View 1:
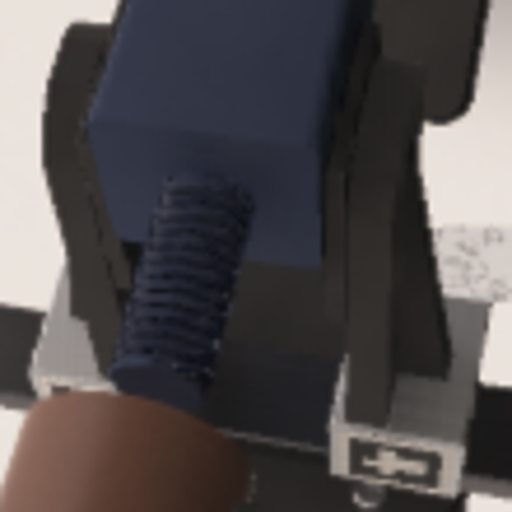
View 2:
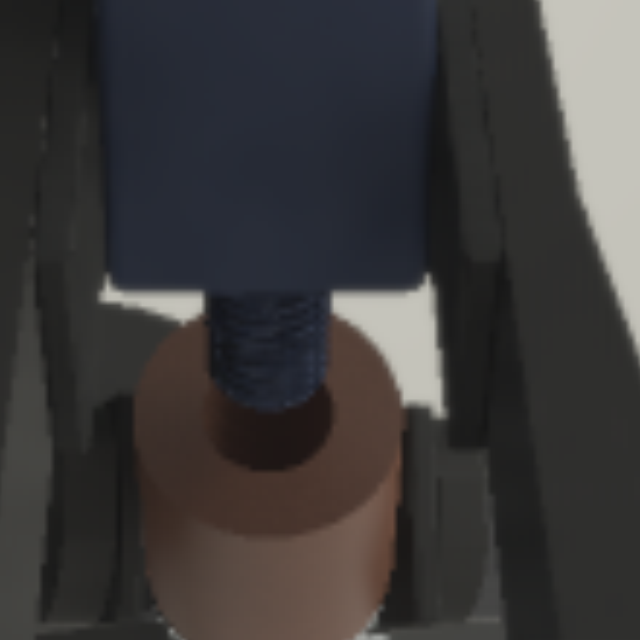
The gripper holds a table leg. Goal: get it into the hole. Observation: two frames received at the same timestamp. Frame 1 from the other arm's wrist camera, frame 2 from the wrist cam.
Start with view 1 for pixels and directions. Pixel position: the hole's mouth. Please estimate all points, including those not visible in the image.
[137, 455]
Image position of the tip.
[156, 389]
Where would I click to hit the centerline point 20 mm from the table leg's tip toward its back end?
[205, 209]
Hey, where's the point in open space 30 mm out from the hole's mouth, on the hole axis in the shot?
[212, 198]
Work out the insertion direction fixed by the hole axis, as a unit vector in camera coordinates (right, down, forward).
[-0.26, 0.86, -0.43]
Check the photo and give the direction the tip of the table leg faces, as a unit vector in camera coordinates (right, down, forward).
[-0.25, 0.91, -0.34]
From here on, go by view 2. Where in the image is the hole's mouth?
[268, 411]
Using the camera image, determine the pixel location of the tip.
[268, 361]
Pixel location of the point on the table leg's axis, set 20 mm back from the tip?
[266, 186]
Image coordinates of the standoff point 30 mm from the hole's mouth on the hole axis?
[267, 183]
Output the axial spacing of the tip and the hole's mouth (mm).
7
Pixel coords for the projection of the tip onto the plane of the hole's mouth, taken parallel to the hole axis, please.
[268, 411]
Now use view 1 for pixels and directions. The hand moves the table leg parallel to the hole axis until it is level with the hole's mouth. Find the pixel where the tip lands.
[137, 455]
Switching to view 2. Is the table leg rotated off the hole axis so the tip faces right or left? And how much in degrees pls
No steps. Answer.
0°
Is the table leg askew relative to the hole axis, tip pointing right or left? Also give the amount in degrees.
0°
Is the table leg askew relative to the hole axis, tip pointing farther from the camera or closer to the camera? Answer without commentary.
Closer
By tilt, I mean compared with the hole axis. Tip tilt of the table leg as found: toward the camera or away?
As found, the tip is tilted 6° toward the camera.
